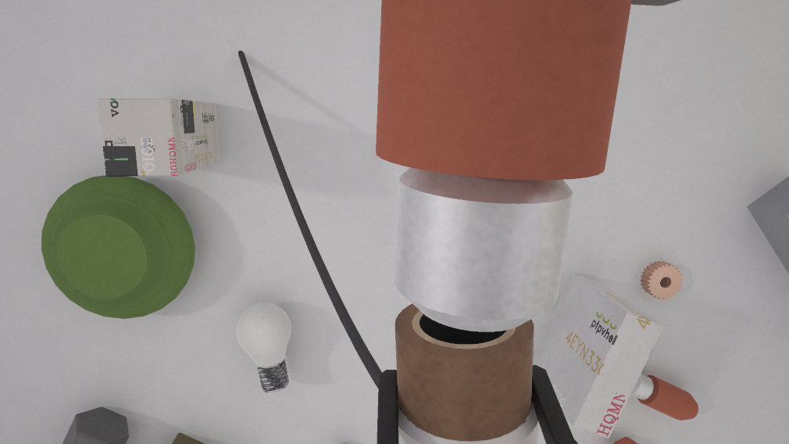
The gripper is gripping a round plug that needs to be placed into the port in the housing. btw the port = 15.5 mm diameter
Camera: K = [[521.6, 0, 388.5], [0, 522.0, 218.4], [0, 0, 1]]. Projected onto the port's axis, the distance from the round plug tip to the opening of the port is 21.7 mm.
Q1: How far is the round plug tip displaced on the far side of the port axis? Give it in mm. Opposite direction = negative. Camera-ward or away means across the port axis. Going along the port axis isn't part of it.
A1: -38.5
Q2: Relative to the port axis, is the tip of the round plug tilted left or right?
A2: Left
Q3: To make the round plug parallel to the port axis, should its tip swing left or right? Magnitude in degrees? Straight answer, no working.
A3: 5° right
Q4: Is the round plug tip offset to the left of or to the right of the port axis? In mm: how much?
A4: 1.0 mm right
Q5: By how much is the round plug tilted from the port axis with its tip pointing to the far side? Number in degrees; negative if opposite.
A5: -1
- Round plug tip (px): (471,305)
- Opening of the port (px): (463,322)
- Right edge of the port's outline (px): (508,323)
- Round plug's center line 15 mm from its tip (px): (487,146)
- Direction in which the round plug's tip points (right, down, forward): [-0.05, 0.96, 0.27]
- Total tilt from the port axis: 5°
